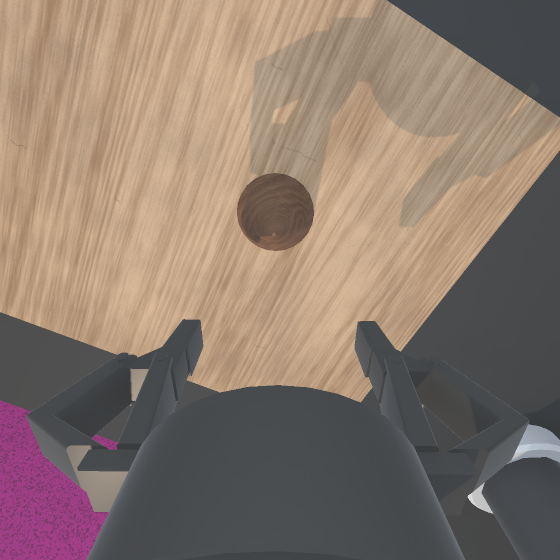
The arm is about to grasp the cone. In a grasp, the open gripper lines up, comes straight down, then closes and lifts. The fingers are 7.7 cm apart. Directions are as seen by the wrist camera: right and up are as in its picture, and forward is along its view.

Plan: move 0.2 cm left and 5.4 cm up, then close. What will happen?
It's held firmly, and lifts cleanly.
